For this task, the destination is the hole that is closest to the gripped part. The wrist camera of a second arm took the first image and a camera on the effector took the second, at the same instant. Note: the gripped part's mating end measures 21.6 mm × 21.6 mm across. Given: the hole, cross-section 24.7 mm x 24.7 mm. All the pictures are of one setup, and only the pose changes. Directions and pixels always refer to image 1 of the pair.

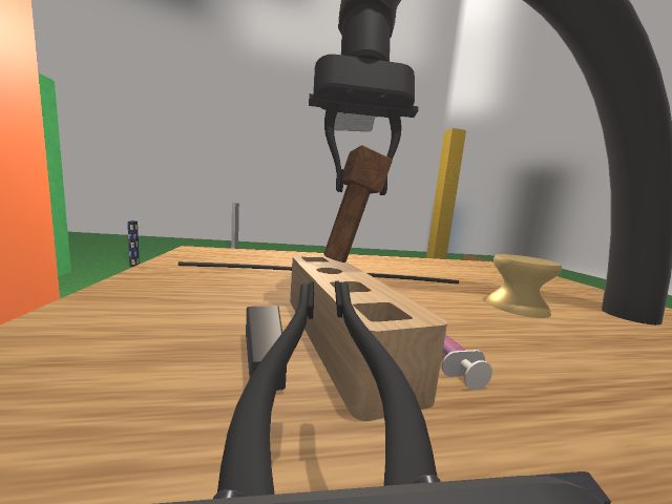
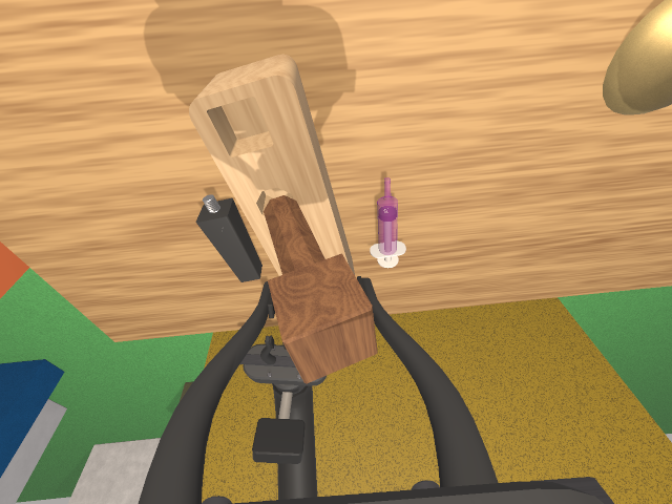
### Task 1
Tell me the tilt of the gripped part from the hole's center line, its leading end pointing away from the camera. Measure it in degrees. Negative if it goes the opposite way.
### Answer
-6
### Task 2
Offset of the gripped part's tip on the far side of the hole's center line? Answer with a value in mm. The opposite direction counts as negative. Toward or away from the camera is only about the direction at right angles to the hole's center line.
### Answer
3.2
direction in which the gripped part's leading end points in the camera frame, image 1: [-0.33, 0.94, 0.07]

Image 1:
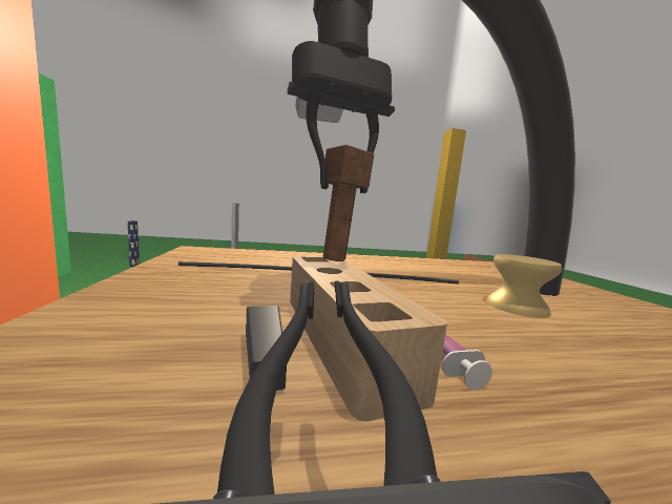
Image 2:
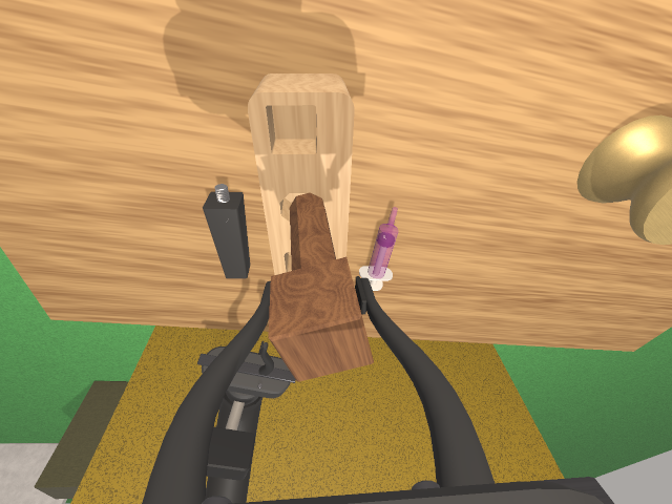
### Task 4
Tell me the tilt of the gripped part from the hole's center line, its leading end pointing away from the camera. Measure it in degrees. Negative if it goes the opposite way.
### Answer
-2
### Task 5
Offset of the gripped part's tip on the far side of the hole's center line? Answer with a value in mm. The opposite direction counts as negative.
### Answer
8.7
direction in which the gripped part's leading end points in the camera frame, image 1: [-0.15, 0.98, 0.13]

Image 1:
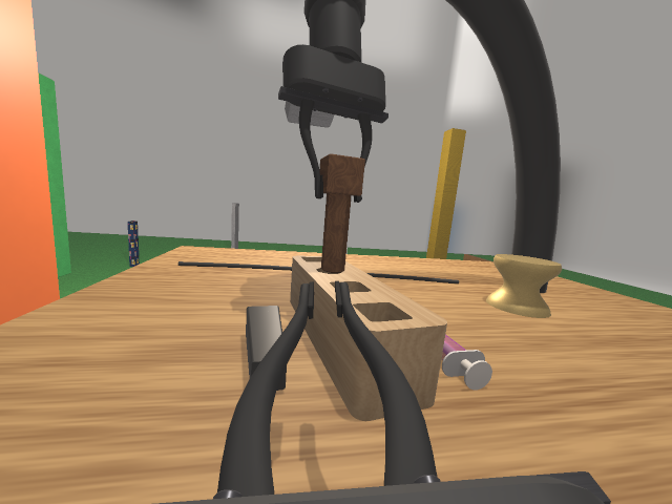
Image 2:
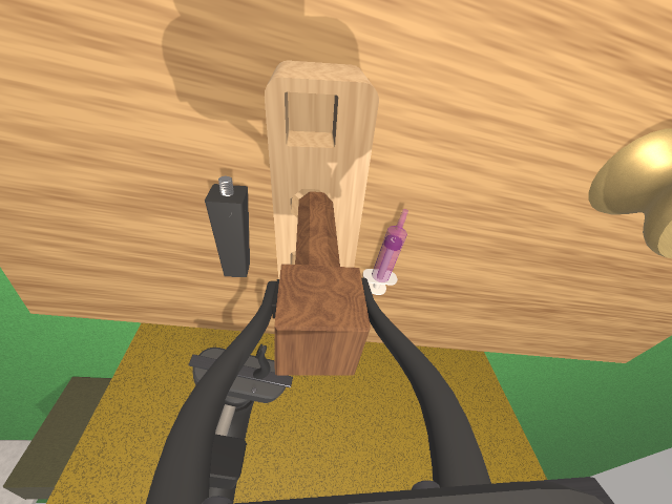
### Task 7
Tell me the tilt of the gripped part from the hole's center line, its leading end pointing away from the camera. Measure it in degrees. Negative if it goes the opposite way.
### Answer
0
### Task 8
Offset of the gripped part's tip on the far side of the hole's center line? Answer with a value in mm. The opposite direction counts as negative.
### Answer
1.6
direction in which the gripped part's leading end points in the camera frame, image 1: [-0.08, 0.98, 0.18]

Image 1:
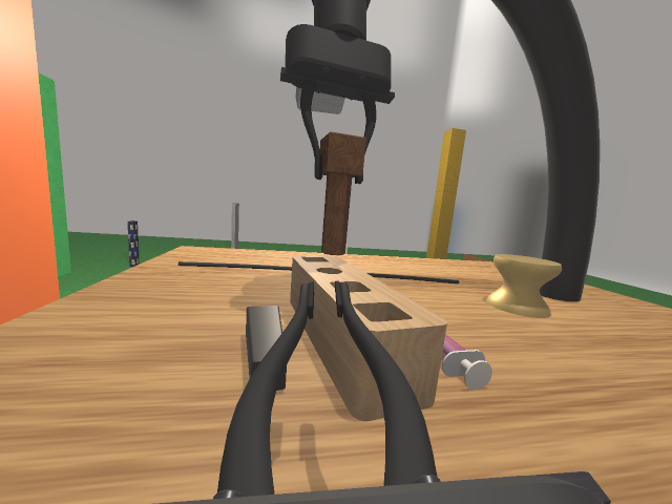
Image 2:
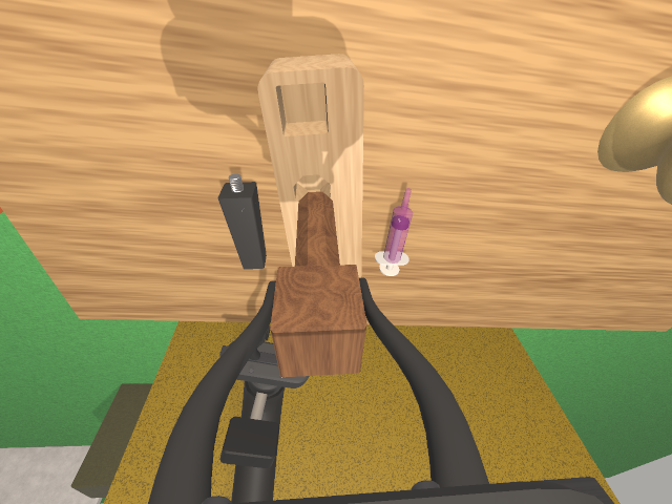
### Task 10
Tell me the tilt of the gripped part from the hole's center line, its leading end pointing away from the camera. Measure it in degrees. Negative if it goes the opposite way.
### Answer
0
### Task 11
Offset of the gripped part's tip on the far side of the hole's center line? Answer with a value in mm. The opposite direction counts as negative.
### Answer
-0.1
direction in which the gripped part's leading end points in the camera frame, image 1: [-0.08, 0.98, 0.18]

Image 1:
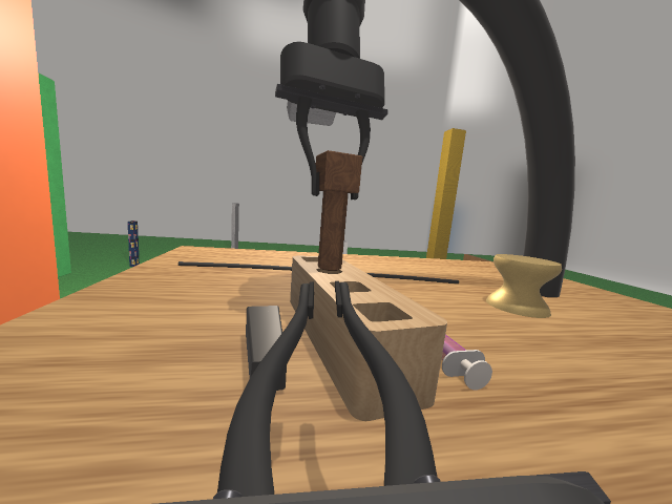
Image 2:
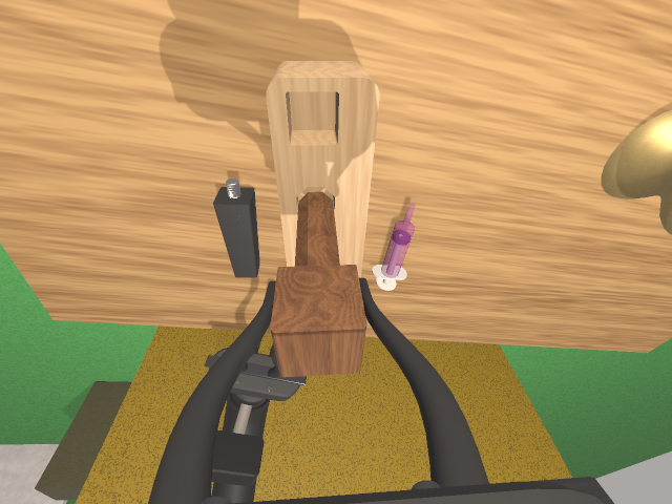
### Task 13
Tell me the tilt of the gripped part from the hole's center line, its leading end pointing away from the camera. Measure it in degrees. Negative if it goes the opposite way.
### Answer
0
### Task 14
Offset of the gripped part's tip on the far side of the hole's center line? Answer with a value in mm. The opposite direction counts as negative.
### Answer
0.0
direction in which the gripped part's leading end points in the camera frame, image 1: [-0.08, 0.98, 0.18]
